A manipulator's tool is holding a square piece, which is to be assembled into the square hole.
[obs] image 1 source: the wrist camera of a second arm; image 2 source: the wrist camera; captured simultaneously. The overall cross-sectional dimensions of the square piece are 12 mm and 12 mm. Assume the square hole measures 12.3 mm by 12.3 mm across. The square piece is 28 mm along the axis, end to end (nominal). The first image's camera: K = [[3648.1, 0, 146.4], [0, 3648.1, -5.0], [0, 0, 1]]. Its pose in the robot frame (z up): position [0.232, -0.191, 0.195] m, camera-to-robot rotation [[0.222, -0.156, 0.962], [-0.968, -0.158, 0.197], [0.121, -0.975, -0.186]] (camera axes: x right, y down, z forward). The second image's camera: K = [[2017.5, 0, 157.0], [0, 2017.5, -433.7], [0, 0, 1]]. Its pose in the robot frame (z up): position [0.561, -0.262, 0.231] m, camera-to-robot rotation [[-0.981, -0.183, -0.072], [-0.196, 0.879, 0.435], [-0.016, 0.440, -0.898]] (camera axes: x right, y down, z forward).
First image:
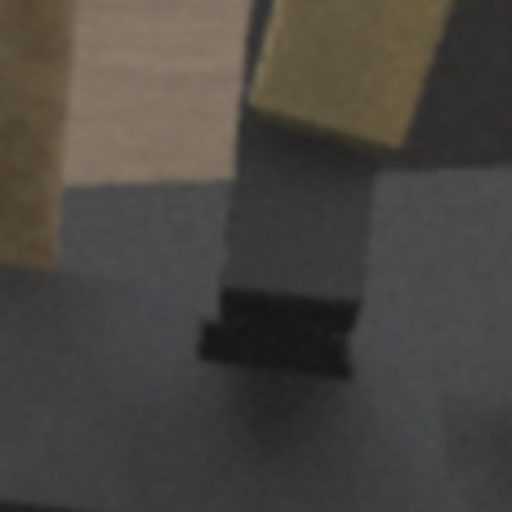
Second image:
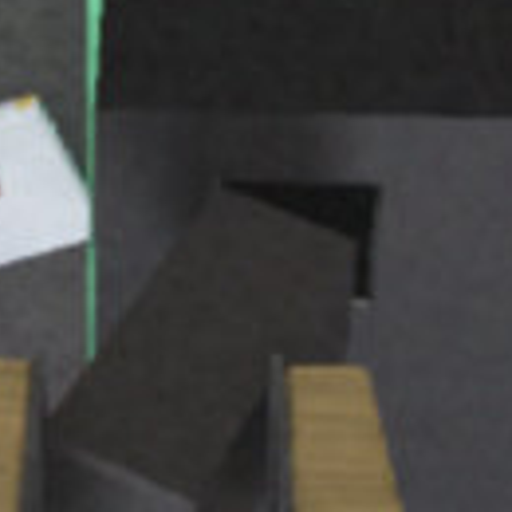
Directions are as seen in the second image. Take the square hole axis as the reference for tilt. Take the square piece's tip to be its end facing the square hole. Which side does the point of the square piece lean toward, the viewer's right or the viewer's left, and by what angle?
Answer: The viewer's right, 28°
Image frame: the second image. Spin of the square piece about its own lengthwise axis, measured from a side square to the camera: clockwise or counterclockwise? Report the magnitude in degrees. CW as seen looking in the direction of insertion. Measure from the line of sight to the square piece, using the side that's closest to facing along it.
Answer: 21 degrees counterclockwise
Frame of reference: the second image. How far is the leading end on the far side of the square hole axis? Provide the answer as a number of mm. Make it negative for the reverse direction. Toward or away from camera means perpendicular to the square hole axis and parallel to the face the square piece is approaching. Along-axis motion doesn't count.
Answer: -0.9
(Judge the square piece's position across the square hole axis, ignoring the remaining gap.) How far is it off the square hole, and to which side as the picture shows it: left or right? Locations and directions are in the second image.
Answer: 0.8 mm to the left
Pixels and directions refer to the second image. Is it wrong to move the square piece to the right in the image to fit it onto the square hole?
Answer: No
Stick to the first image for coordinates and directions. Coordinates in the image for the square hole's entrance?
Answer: [274, 348]
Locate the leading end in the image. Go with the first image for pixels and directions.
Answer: [288, 315]
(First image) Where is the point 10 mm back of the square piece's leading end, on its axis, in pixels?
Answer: [299, 202]
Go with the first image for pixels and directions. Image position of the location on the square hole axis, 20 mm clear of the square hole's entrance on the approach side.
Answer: [305, 120]
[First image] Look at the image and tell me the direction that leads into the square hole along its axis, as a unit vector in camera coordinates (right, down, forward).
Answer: [-0.12, 0.98, 0.19]
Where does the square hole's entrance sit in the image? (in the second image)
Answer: [295, 245]
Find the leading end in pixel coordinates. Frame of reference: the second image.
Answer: [286, 263]
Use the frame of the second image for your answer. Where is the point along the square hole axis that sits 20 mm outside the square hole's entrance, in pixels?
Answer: [308, 452]
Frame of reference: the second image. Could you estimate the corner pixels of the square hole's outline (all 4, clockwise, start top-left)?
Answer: [221, 185], [376, 188], [367, 303], [217, 300]
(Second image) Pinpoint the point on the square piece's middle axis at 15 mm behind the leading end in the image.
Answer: [197, 399]
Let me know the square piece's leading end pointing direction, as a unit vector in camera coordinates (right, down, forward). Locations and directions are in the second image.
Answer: [0.48, -0.40, 0.78]
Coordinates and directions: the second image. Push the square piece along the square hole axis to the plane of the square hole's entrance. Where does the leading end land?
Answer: [284, 237]
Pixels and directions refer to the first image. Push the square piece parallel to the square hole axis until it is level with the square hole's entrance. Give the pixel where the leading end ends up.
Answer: [284, 347]
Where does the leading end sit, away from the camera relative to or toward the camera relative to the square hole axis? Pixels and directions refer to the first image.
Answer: away
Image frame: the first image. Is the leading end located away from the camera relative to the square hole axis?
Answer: yes
